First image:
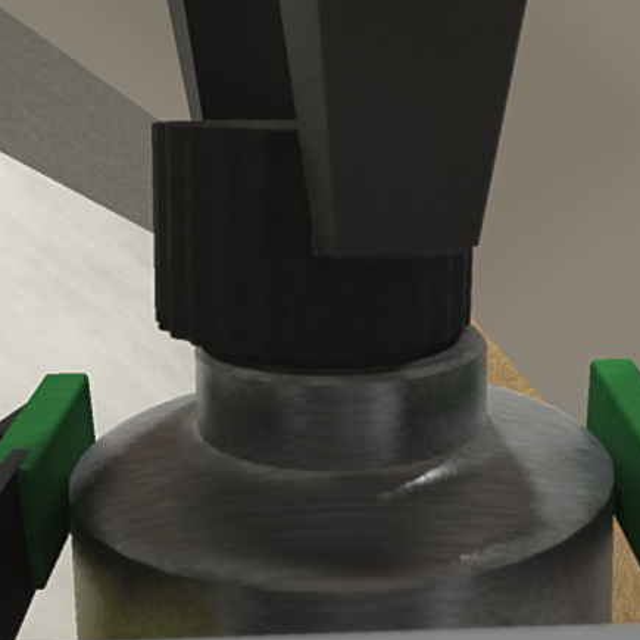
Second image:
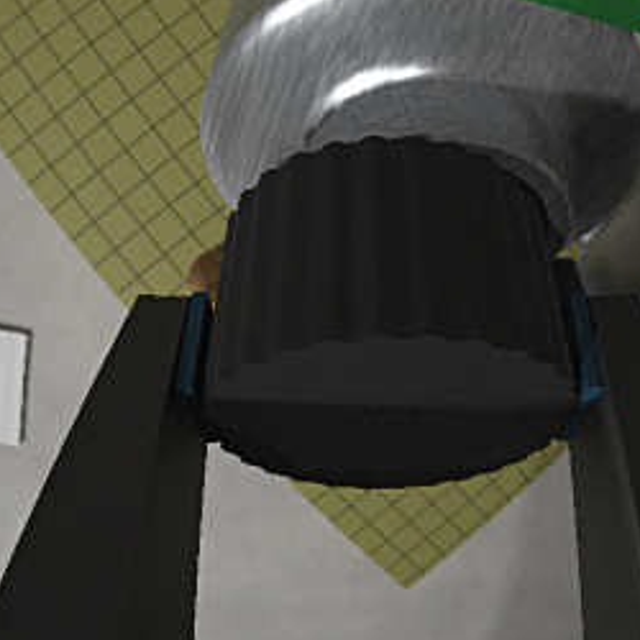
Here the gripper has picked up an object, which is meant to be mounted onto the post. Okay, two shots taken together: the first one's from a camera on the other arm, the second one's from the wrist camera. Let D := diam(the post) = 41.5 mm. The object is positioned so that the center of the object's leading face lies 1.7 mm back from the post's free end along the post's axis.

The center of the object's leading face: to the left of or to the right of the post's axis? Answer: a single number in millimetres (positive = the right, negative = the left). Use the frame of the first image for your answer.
-3.8
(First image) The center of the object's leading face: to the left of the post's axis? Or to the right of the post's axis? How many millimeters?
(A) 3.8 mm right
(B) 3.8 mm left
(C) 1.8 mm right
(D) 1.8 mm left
B
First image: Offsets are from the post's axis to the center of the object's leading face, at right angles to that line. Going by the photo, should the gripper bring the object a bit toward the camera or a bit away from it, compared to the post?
A bit toward the camera, 6.8 mm.
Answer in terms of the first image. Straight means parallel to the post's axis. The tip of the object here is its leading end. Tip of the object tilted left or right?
Left
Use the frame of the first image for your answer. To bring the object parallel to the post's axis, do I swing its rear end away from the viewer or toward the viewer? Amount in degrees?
1° away
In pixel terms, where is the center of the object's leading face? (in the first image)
(314, 313)
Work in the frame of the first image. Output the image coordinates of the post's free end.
(341, 335)
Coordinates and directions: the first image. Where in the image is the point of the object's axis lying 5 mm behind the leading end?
(315, 280)
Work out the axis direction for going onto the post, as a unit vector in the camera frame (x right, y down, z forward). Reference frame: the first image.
[0.02, 0.99, 0.12]
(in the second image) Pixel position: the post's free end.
(435, 238)
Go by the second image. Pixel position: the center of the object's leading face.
(384, 252)
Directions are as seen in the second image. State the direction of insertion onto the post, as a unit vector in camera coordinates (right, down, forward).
[0.00, -0.73, 0.68]
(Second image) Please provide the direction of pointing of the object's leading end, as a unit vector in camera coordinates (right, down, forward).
[-0.03, -0.72, 0.69]
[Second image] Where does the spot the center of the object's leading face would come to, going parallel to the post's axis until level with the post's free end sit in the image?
(384, 243)
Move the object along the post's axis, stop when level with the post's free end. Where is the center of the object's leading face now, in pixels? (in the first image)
(315, 324)
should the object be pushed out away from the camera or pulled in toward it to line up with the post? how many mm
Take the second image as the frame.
pulled in toward the camera, 0.9 mm
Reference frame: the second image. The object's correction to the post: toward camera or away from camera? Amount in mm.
Toward camera, 0.9 mm.
